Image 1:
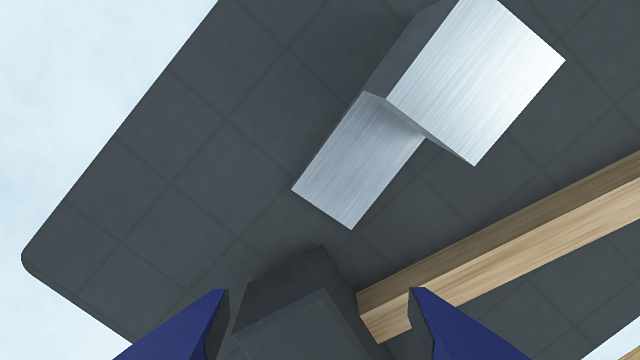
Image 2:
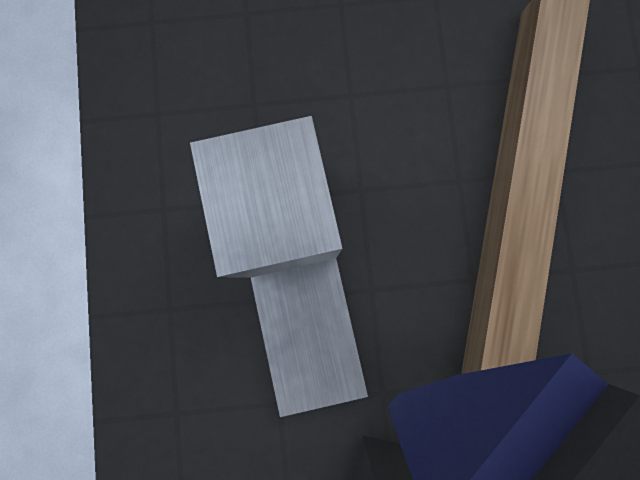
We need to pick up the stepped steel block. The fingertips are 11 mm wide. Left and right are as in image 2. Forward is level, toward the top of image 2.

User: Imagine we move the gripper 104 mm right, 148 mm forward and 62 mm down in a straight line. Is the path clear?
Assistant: Yes
